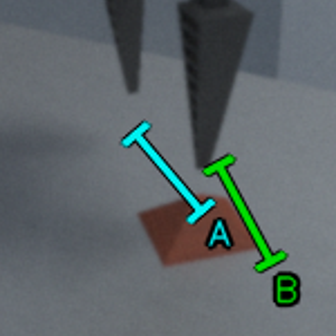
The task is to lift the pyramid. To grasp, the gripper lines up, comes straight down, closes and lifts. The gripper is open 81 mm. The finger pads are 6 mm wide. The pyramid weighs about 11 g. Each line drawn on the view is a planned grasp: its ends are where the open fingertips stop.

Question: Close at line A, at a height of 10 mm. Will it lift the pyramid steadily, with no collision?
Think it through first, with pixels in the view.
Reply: Open fingertips: (135, 134) and (201, 211)
Way in: a finger hits the pyramid at (203, 197).
Answer: No
